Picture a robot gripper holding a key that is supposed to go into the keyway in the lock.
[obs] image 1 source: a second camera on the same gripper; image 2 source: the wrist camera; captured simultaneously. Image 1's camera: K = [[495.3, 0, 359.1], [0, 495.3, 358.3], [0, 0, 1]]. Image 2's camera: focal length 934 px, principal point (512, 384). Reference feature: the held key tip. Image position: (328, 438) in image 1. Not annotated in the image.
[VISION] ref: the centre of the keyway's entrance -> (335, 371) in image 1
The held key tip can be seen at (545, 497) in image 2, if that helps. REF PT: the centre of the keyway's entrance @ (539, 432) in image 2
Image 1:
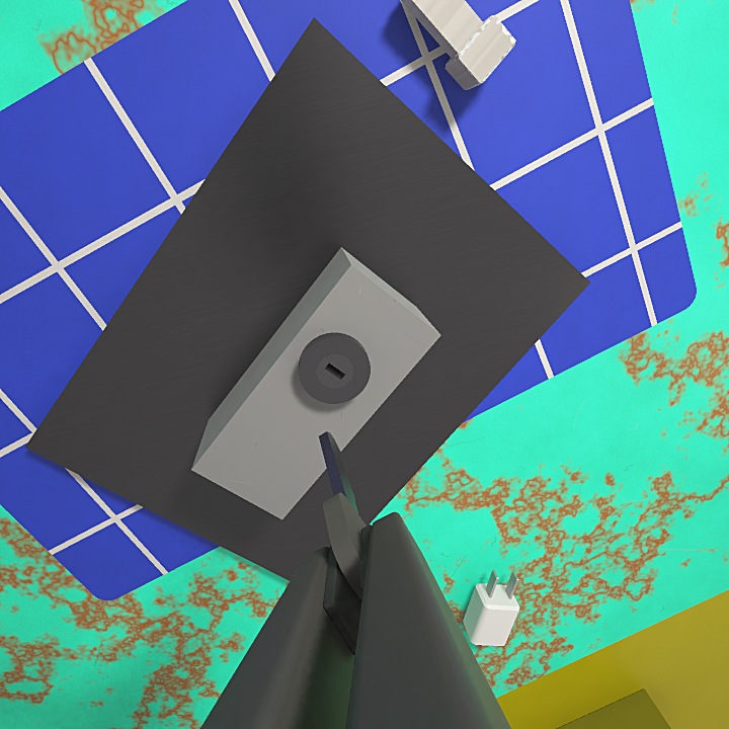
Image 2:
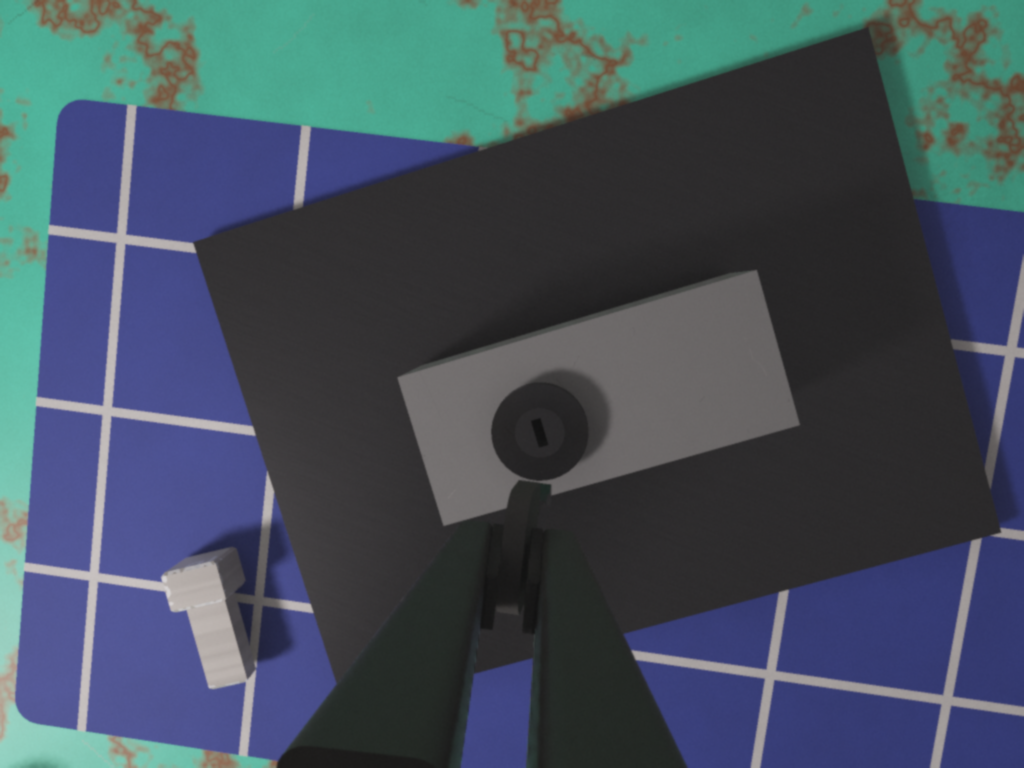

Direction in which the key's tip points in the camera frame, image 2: [0.13, -0.06, 0.99]
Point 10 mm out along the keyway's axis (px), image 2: (538, 438)
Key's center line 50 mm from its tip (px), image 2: (514, 554)
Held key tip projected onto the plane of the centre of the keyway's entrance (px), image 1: (319, 364)
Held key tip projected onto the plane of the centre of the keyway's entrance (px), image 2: (550, 454)

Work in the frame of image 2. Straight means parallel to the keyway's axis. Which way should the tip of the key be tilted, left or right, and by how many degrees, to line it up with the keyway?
Left, 4 degrees

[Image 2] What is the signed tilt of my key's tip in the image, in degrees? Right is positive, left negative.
4°

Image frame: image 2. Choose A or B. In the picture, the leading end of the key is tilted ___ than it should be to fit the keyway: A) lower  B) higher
A

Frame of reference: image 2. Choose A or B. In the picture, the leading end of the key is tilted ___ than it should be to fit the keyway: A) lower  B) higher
A

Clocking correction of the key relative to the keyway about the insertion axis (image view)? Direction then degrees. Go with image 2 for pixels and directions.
CCW 23 deg
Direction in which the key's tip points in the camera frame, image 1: [-0.20, -0.34, 0.92]

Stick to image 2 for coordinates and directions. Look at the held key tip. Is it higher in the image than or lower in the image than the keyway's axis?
Lower
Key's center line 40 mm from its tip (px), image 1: (358, 542)
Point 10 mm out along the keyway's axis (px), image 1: (337, 382)
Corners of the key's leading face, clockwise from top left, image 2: (540, 491), (551, 493), (550, 503), (538, 501)
